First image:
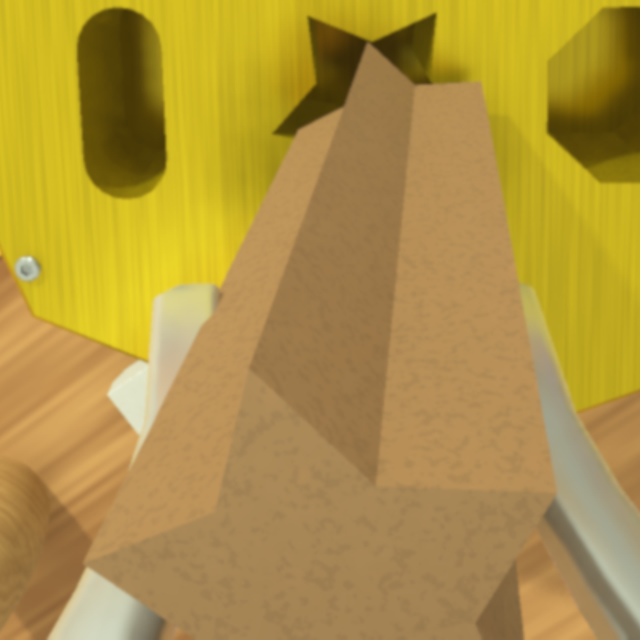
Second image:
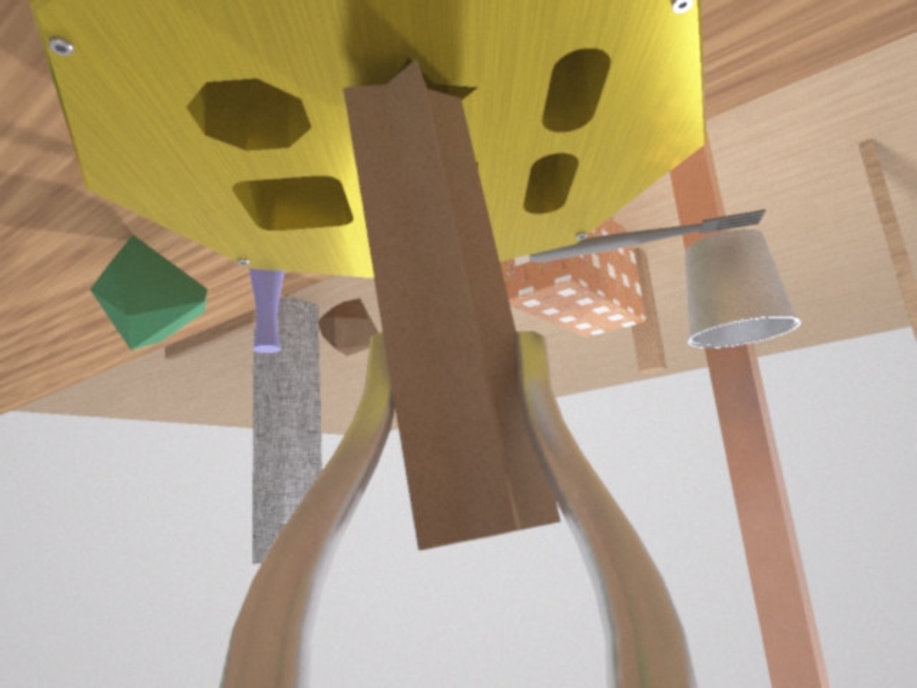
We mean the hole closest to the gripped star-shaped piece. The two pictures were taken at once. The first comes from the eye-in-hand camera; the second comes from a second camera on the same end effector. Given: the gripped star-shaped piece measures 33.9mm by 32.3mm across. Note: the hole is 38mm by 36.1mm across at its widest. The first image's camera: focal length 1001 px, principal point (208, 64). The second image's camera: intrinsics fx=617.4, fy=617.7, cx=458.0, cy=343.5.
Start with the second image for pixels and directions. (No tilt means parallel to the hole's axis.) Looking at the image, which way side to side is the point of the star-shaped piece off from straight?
Left
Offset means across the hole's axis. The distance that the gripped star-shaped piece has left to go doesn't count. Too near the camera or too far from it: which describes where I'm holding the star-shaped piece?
Too near the camera.
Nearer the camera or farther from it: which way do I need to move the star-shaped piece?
Farther from it.
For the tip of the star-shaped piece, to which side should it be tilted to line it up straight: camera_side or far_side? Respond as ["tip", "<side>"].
["tip", "camera_side"]
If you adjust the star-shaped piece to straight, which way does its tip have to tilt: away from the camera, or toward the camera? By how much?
Toward the camera, 3 degrees
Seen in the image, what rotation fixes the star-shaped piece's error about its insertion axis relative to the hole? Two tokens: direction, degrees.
anticlockwise 20
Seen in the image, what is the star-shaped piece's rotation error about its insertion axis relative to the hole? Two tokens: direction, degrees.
clockwise 20
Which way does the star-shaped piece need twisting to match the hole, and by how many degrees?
Counterclockwise, 20°
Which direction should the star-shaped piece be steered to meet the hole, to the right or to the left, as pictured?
It should be steered to the right.
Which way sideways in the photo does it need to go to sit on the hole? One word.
right
